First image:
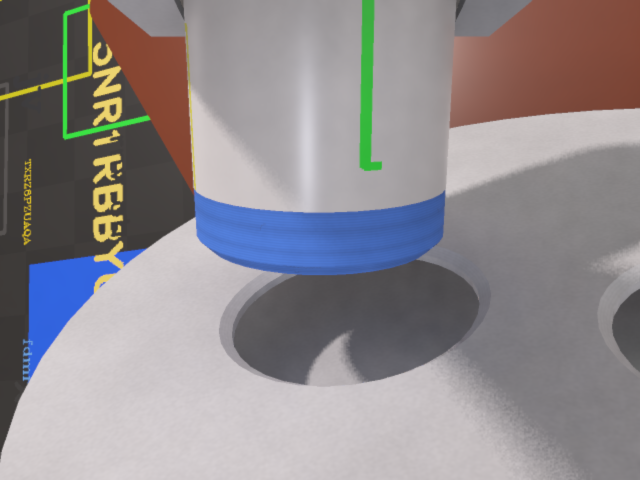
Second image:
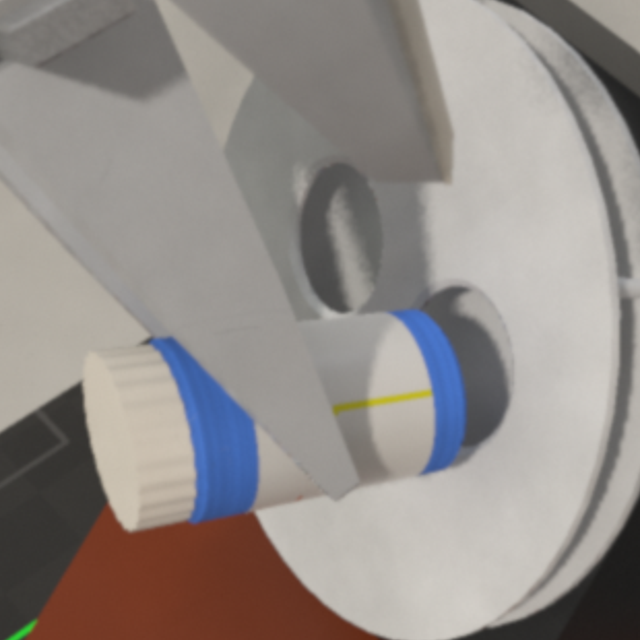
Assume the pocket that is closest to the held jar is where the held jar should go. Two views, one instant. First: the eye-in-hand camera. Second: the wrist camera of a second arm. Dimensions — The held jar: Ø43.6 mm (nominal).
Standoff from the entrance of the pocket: 11.0 mm
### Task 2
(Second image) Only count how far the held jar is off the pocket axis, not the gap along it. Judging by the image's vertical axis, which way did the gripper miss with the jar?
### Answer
Down
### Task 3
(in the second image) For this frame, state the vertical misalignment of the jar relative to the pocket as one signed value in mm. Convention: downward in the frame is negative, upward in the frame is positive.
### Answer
-5.8 mm
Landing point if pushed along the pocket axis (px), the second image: (460, 388)
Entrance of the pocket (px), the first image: (351, 300)
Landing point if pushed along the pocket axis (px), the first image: (330, 290)
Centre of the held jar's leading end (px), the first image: (320, 238)
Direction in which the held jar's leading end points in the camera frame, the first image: [0.00, 0.96, 0.29]
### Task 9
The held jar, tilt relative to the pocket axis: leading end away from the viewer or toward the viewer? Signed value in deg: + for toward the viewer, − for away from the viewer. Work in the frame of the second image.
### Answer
12
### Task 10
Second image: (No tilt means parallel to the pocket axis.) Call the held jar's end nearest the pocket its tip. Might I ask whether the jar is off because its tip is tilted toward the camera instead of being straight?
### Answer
Yes
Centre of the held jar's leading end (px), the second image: (429, 390)
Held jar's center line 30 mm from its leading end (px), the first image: (320, 65)
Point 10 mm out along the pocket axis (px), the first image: (342, 251)
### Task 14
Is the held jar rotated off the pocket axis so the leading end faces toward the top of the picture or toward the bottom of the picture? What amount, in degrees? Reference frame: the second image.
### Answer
Up, 5 degrees
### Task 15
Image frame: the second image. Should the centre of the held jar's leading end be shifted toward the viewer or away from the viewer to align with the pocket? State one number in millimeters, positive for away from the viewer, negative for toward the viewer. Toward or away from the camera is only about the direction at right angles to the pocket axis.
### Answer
2.2
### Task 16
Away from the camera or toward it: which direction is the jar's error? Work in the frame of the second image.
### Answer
Toward the camera.
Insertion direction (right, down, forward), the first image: [0.18, 0.89, 0.41]
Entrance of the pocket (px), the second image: (453, 367)
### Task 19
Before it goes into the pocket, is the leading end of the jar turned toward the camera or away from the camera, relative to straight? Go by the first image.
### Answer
toward
